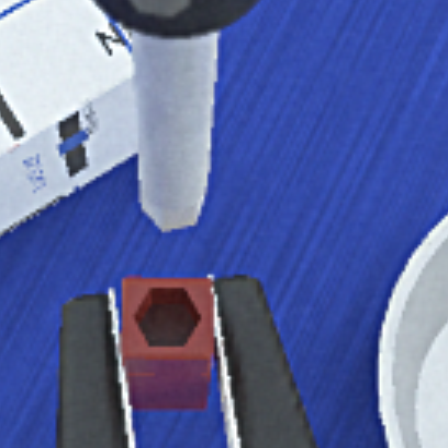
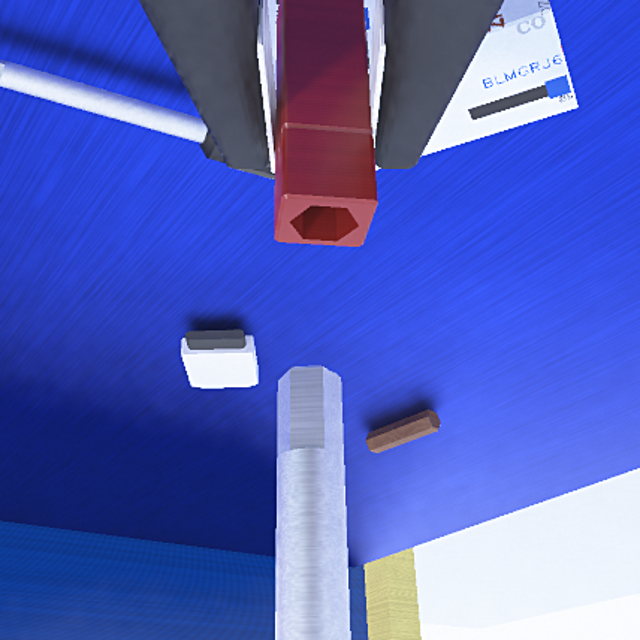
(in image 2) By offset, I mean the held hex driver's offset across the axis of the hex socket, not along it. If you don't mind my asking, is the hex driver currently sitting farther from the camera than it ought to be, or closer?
farther
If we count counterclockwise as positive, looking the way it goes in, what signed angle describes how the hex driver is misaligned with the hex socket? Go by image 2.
13.4°
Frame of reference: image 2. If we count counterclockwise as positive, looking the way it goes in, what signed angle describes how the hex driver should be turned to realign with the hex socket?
-13.4°
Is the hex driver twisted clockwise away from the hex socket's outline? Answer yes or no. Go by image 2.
No
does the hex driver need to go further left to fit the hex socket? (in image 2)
no
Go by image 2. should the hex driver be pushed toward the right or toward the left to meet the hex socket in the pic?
toward the right
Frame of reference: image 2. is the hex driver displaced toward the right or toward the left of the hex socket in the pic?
toward the left
